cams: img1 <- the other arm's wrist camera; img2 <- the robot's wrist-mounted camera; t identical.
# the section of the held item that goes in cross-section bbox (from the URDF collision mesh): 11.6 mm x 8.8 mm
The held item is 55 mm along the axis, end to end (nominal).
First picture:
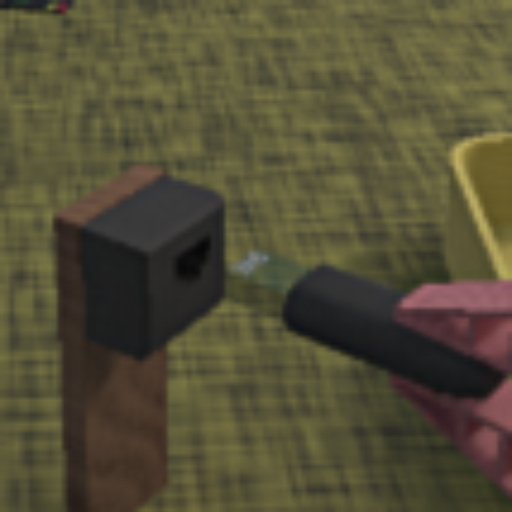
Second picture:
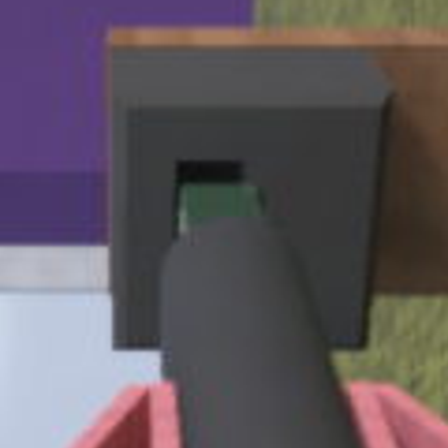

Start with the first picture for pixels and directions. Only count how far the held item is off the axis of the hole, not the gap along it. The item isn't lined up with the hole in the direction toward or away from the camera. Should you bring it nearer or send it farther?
Nearer
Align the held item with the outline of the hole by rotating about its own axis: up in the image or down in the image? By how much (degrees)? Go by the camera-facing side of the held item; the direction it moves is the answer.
0°
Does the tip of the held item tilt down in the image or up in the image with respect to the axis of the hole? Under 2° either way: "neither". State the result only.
neither
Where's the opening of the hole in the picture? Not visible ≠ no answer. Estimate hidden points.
[192, 259]
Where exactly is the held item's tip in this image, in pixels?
[241, 272]
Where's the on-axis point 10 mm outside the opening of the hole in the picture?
[233, 274]
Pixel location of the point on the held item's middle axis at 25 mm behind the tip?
[350, 314]
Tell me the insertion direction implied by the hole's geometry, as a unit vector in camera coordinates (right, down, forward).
[-0.72, -0.26, 0.65]
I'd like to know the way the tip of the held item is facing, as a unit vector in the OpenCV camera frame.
[-0.72, -0.26, 0.65]
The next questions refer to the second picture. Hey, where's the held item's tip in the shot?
[215, 242]
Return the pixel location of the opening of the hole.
[207, 216]
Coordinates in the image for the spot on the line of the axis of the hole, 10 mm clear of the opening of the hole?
[214, 255]
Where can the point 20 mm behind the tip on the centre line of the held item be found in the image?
[234, 339]
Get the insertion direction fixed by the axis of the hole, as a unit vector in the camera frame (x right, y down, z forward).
[0.00, -0.45, 0.89]
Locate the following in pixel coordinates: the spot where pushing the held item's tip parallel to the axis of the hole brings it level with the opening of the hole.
[208, 200]
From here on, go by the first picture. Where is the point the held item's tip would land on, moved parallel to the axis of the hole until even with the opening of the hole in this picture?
[197, 256]
